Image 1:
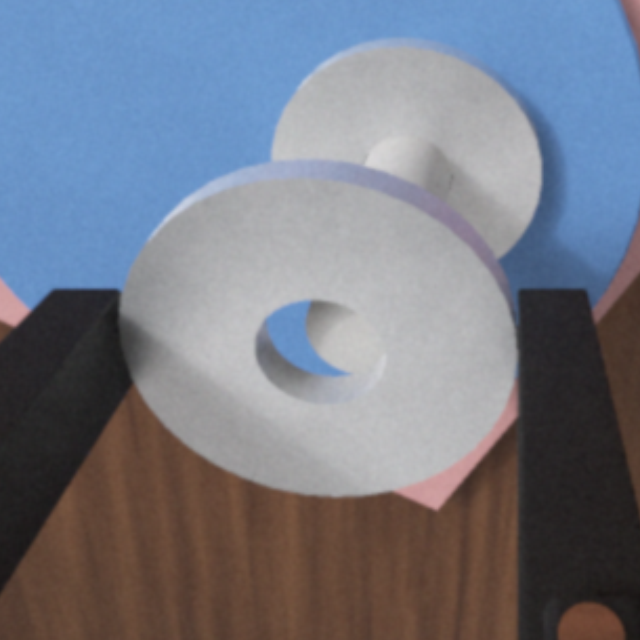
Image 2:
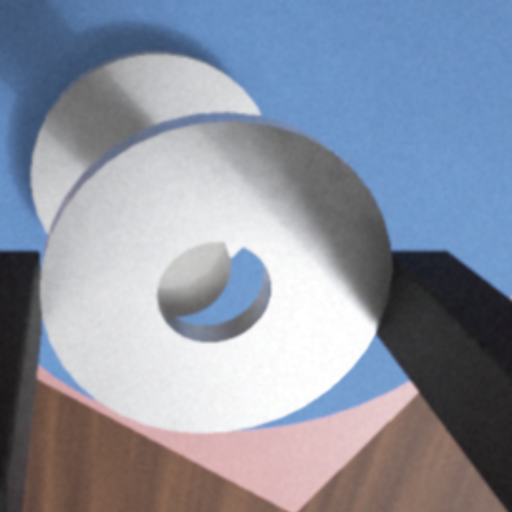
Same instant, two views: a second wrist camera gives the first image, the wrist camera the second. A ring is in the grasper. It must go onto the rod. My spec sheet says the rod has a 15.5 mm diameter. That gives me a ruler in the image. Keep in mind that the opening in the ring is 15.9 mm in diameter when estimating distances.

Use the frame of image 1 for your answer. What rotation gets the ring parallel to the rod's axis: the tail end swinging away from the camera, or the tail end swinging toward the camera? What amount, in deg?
away, 1 degree
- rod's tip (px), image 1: [365, 329]
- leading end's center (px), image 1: [329, 327]
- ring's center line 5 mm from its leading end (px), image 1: [320, 353]
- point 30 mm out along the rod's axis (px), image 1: [309, 537]
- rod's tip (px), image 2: [177, 270]
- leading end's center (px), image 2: [208, 277]
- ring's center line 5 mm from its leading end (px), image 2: [214, 293]
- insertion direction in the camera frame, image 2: [0.00, -0.43, 0.90]
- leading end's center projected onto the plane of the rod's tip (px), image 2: [207, 275]
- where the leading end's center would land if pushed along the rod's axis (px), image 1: [330, 324]
